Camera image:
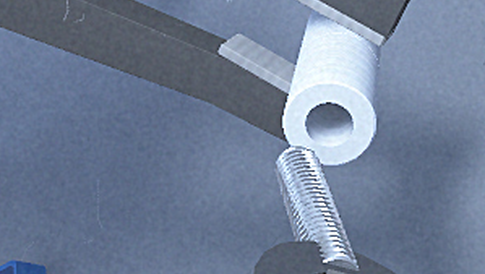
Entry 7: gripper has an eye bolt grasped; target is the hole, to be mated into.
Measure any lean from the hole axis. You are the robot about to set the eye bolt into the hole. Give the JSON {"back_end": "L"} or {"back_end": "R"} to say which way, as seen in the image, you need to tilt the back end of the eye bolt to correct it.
{"back_end": "L"}

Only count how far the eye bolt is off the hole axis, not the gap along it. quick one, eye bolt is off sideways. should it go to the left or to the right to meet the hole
to the right

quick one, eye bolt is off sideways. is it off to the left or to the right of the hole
to the left

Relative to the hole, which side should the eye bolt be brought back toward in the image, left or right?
Right

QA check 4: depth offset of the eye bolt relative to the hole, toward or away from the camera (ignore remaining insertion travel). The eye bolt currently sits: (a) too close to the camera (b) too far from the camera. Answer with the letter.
b

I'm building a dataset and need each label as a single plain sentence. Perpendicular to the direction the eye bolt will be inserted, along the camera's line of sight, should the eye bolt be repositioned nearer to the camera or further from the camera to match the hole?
It should be repositioned nearer to the camera.
